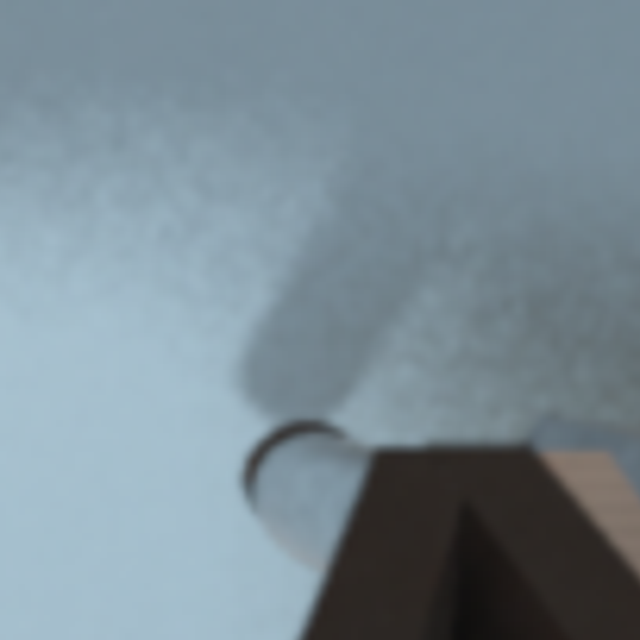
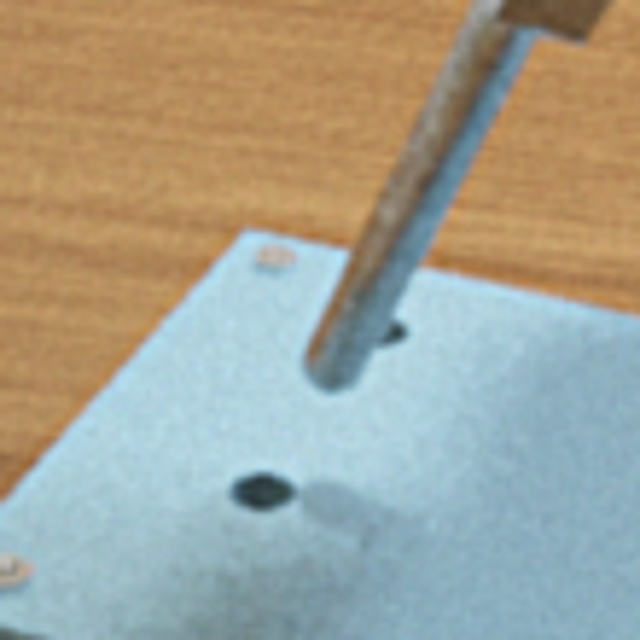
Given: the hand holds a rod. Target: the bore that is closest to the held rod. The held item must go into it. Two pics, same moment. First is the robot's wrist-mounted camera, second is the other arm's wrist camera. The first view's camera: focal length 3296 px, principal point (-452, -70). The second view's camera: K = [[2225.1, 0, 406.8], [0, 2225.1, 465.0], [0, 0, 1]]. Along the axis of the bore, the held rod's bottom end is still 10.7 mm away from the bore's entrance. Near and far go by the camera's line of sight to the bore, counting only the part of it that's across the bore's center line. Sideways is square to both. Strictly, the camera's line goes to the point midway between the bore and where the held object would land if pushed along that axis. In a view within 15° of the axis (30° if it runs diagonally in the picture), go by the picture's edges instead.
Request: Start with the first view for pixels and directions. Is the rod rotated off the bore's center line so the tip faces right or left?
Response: left
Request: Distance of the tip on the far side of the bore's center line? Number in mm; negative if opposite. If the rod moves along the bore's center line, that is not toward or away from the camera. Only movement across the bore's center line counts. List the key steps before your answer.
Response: The first view: tip at (303, 491), bore at (304, 476)
The second view: tip at (321, 385), bore at (262, 491)
Let g be the gap along the axis, d the offset away from the first view's camera, and s the offset to the right in the first view
s ≈ -0.3 mm
In the first view it looks 0.6 mm out along the axis: 0.49 g + 0.87 d = 0.6
In the second view it looks 9.4 mm out along the axis: 0.81 g - 0.1 d - 0.58 s = 9.4
Solving: g = 10.7 mm, d = -5.4 mm
Answer: -5.4
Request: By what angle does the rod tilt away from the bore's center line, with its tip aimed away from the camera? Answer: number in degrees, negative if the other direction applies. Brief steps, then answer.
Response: Tip at (303, 491)
10 mm back along its center line: (362, 515)
If it were straight, that would be at (354, 597)
The difference has a component of 63.5 px towards the camera
At about 20.58 px/mm, that's 63.5 / 20.58 = 3.1 mm
Its rear end leans asin(3.1 / 10) = 18° that way, so its tip points away from the camera
Answer: 18
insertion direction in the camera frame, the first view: [0.00, -0.30, 0.95]
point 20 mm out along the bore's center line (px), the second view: (263, 303)
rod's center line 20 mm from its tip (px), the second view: (407, 215)
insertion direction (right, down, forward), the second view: [-0.04, 0.81, 0.58]
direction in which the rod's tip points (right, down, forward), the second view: [-0.38, 0.69, 0.62]
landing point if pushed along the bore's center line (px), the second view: (319, 483)
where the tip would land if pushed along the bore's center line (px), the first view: (256, 391)
